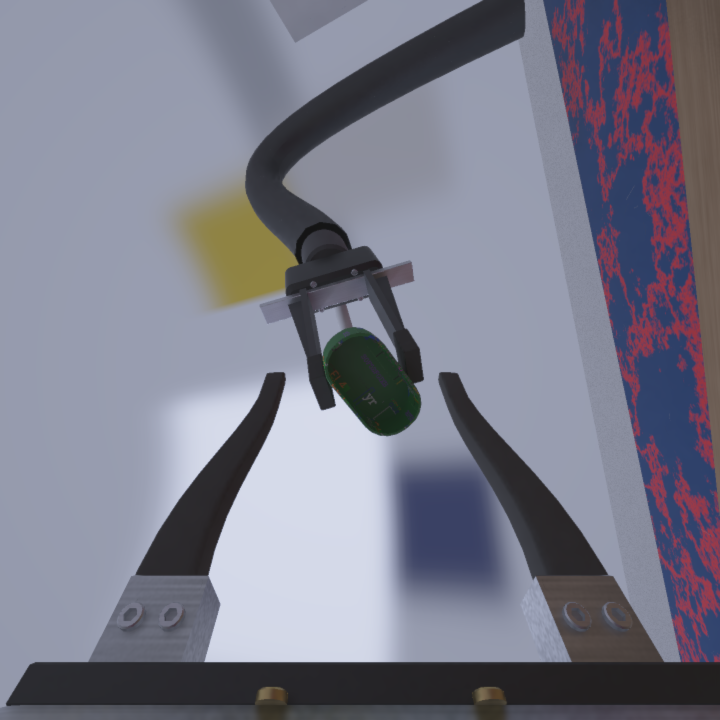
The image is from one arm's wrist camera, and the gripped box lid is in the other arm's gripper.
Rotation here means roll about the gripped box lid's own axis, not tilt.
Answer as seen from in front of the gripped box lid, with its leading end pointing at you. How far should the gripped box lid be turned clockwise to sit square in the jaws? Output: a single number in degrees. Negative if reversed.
21

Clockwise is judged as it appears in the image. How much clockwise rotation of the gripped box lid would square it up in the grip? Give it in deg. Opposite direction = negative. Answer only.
21

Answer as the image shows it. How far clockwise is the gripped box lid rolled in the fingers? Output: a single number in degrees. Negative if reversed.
-21

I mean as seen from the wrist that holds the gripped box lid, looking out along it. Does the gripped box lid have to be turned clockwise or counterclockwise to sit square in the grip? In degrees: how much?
counterclockwise, 21 degrees
